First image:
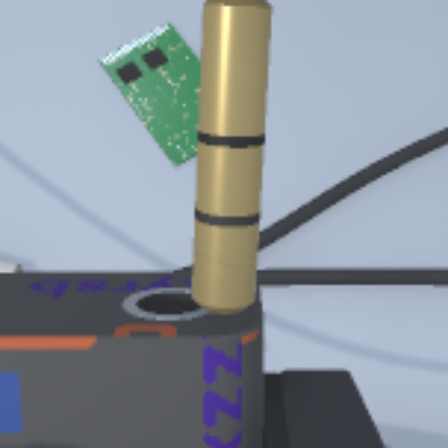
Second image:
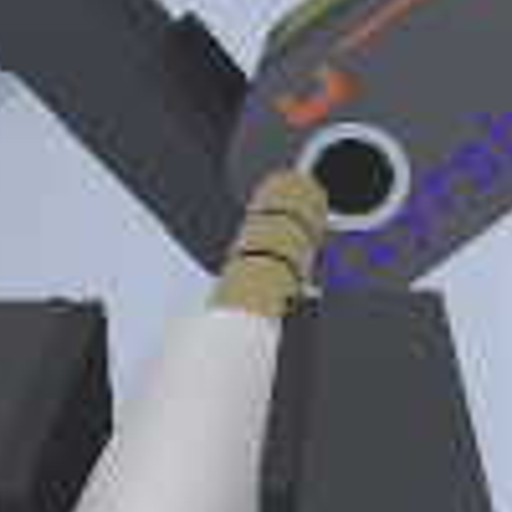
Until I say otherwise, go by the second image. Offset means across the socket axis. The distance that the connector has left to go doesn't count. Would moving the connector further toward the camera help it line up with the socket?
Yes

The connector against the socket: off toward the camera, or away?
away

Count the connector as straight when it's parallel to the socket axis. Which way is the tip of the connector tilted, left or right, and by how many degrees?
Right, 3 degrees

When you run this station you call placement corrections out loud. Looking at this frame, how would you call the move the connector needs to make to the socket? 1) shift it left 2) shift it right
2

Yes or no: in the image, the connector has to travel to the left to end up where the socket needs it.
No
